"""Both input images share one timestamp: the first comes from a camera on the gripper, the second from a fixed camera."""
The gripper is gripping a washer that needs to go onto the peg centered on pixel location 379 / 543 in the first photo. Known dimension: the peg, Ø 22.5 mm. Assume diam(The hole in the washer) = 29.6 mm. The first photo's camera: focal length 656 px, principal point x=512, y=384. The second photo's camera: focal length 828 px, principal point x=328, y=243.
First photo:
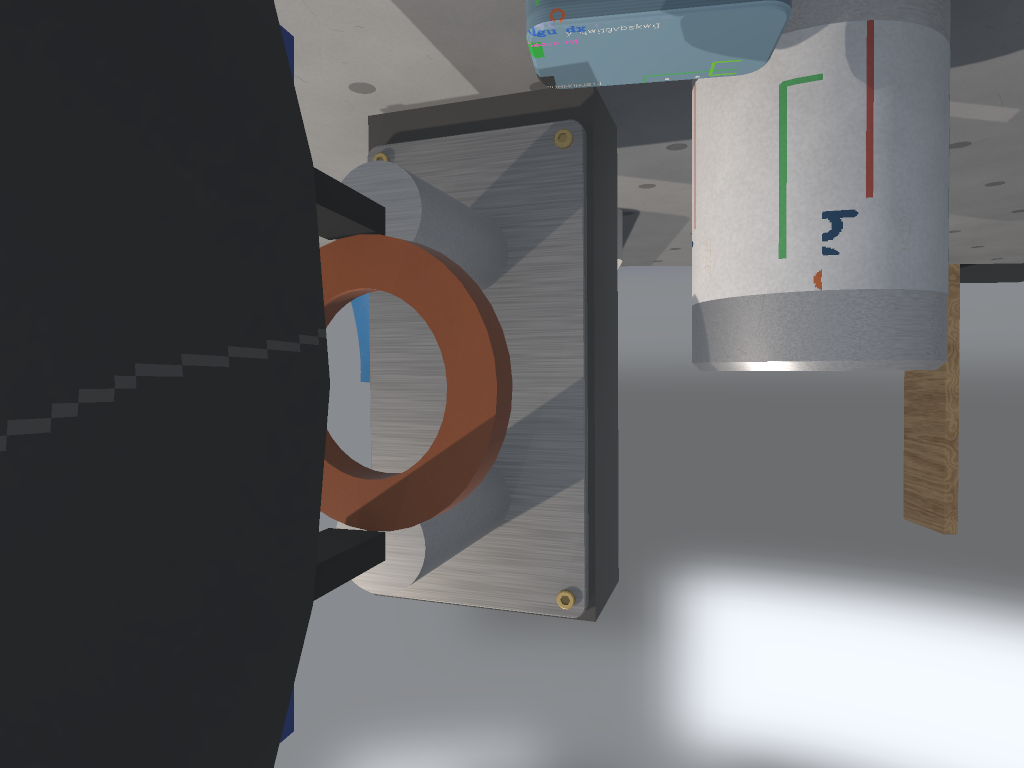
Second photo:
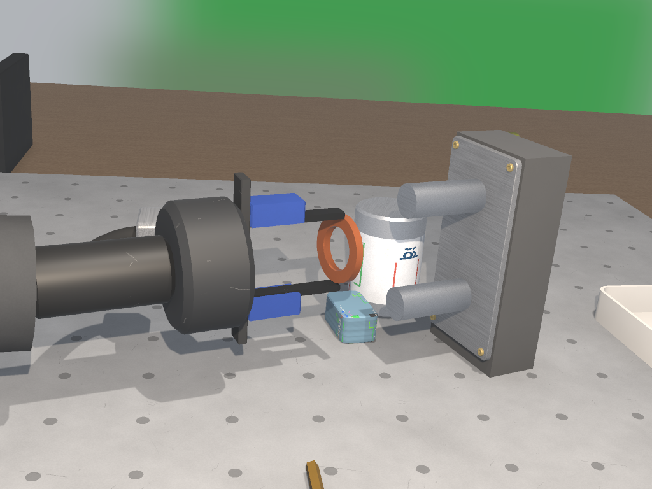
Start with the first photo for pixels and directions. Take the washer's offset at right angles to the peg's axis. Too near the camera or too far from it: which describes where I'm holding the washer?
Too near the camera.

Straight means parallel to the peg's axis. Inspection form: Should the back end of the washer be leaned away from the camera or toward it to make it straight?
The back end should be leaned 6° toward the camera.

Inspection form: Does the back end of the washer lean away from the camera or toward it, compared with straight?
The back end leans 6° away from the camera.

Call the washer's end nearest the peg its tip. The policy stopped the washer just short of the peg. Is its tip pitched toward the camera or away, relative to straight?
Its tip is pitched toward the camera.

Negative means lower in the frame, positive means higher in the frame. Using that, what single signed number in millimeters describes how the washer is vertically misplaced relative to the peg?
+28 mm

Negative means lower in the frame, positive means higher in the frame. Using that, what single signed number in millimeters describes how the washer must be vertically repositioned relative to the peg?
-28 mm
